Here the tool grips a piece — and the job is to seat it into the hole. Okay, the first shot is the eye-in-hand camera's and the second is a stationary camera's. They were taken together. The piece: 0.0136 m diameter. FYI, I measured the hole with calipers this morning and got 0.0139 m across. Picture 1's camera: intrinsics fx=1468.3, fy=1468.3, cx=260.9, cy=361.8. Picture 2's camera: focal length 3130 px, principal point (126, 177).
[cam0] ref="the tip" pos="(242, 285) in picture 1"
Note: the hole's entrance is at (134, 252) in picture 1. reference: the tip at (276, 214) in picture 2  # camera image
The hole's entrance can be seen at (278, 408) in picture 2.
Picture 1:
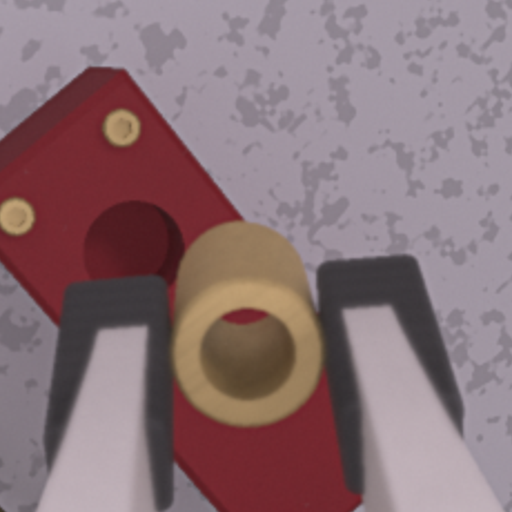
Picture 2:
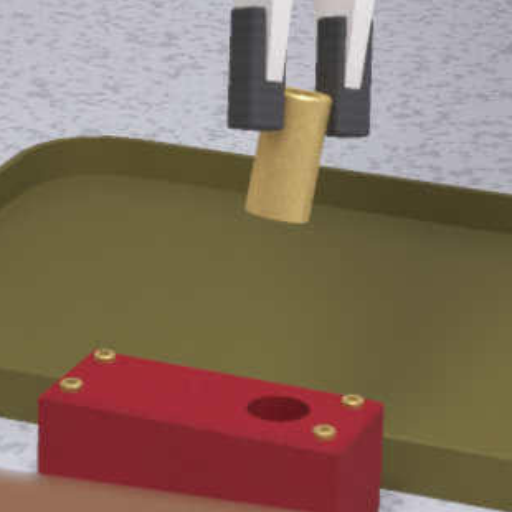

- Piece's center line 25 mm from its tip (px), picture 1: (247, 350)
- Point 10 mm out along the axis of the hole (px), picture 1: (147, 262)
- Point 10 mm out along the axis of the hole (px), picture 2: (279, 366)
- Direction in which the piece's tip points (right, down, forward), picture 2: [-0.18, 0.97, 0.16]
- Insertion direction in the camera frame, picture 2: [-0.02, 0.94, 0.33]
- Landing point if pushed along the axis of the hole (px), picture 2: (269, 415)
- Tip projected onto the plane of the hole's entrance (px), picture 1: (159, 234)

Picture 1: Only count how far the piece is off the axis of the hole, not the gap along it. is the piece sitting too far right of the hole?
yes

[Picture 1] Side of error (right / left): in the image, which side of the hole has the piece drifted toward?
Right

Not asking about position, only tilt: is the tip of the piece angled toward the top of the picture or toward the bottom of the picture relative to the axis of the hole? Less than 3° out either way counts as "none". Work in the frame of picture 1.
Up

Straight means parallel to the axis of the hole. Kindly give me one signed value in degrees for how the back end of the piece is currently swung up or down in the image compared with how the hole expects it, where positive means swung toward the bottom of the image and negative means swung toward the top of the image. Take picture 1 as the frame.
+4°

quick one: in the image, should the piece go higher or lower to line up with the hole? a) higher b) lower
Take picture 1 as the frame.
b

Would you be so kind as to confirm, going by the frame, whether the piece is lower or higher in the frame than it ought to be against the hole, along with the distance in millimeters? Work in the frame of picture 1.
Higher, 2 mm

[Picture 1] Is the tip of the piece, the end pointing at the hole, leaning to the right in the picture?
Yes

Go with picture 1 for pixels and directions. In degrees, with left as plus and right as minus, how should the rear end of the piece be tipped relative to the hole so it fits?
-13°

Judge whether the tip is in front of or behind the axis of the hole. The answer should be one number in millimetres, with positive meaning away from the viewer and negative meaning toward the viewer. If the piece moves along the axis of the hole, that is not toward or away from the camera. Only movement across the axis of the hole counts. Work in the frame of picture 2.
-4
